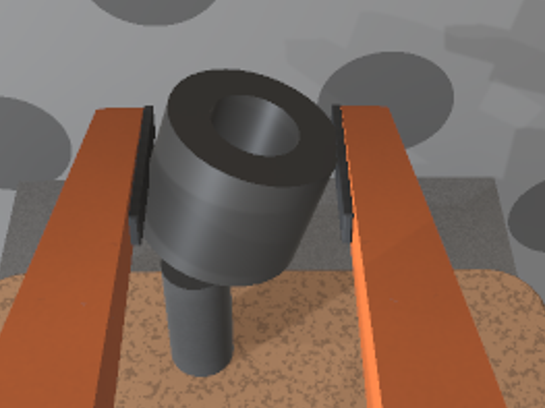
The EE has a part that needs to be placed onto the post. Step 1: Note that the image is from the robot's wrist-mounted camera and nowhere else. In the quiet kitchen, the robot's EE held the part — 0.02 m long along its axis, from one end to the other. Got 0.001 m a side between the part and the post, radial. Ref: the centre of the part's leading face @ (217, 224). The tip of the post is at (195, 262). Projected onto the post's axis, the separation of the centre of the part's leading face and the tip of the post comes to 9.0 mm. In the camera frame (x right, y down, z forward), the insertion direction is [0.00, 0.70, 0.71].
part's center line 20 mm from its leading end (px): (254, 126)
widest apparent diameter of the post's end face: 70 px
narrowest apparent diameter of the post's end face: 54 px
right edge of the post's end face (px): (230, 259)
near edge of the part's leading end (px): (224, 287)
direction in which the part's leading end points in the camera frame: [-0.29, 0.73, 0.62]
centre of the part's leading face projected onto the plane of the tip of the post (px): (219, 261)
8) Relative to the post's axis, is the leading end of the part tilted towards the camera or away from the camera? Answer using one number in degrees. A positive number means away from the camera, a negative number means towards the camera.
-4
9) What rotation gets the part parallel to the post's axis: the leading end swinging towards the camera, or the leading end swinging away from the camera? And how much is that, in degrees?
away, 4°
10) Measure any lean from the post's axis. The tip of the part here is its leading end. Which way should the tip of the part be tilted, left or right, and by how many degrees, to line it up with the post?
Right, 18 degrees
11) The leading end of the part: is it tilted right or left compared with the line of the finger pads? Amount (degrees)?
left, 17°
